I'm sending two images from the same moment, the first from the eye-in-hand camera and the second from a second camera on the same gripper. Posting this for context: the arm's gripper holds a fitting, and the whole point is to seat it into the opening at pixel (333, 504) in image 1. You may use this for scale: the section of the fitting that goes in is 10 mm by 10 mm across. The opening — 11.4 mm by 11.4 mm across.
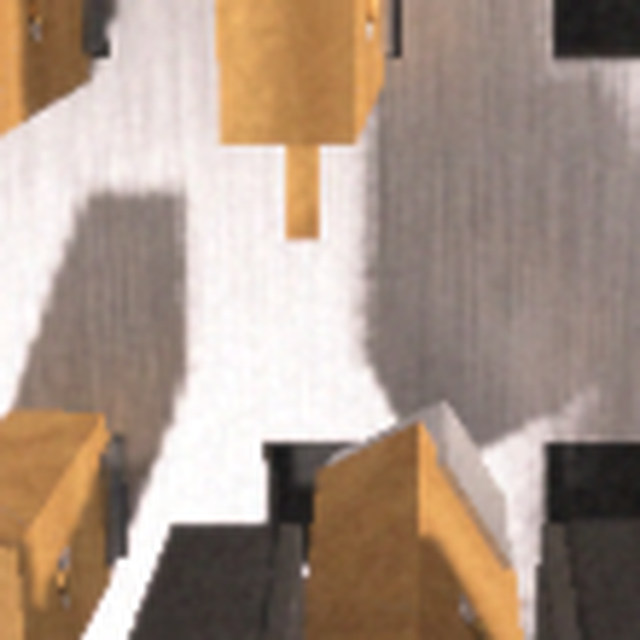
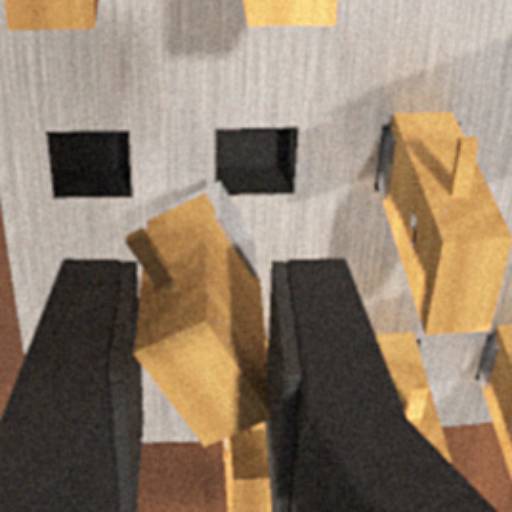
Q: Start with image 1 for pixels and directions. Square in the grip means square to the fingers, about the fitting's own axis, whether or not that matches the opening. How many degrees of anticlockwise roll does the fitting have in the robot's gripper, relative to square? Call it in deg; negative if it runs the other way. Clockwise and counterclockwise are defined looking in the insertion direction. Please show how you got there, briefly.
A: Across its leading end, its midline runs from (366, 499) to (473, 448)
Square in the fingers, that would run from (358, 474) to (480, 473)
So it's rolled about 29° anticlockwise
=> 29
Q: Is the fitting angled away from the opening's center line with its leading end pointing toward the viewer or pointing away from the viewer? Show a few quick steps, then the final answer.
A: If it were straight, the fitting would be seen about 21° from end-on
It's seen about 30° from end-on
Its back end leans 30 - 21 = 9° away from the viewer, so its leading end points toward the viewer
=> Toward
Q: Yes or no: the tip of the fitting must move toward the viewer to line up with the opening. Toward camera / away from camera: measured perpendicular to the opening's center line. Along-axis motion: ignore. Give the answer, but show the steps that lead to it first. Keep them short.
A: Image 1: leading end at (419, 474), opening at (333, 504)
Image 2: leading end at (204, 223), opening at (255, 162)
Let g be the gap along the axis, d the offset away from image 1's camera, and s the offset to the right in image 1
s ≈ 6.4 mm
In image 1 it looks -3.8 mm out along the axis: 0.39 g + 0.92 d - 0.05 s = -3.8
In image 2 it looks 7.3 mm out along the axis: 0.57 g - 0.78 d - 0.26 s = 7.3
Solving: g = 6.7 mm, d = -6.6 mm
=> No
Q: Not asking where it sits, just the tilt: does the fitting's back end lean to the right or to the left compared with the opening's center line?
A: Right
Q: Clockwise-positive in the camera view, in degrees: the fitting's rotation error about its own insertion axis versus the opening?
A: -29°
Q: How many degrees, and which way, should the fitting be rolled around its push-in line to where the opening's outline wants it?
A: 29° clockwise.
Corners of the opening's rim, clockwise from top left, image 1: (262, 437), (402, 440), (402, 568), (266, 564)
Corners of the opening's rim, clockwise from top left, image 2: (215, 128), (298, 126), (294, 194), (214, 196)
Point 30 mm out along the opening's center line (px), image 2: (277, 309)
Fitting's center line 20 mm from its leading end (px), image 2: (204, 305)
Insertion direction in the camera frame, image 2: [-0.03, -0.48, 0.88]
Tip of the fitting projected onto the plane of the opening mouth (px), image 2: (202, 194)
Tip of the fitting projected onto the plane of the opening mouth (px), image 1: (422, 444)
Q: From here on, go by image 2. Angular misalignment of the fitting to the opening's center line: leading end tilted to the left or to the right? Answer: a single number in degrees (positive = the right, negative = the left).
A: 1
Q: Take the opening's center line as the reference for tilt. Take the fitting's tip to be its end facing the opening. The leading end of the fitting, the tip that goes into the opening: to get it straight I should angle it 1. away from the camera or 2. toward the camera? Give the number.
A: 2
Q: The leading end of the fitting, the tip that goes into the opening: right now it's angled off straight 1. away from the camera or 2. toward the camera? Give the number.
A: 1
